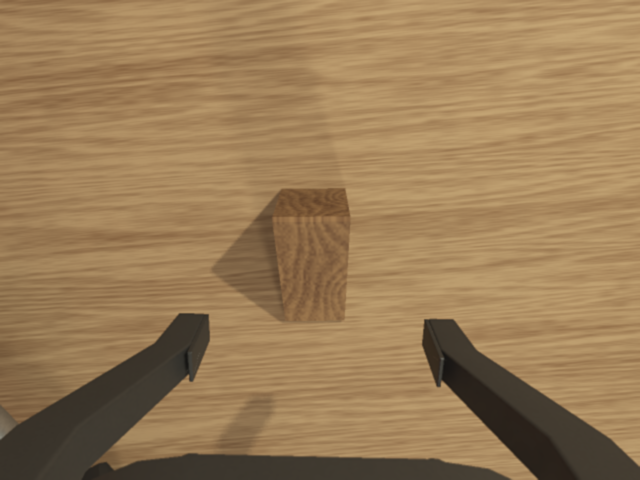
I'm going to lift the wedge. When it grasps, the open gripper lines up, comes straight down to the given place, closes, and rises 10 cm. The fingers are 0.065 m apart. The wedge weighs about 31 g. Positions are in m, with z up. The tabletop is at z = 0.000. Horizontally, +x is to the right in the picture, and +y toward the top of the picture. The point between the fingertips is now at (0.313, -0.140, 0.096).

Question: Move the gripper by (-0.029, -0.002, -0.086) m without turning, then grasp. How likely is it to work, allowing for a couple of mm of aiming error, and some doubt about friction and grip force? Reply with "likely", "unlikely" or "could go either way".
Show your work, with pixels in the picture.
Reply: Open fingertips: (184, 241) and (325, 244)
Their height above the table: 0.010 m
Way in: a finger hits the wedge at (330, 254).
Answer: unlikely

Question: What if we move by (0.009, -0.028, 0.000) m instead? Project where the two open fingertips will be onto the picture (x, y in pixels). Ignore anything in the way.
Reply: (243, 403) and (445, 408)
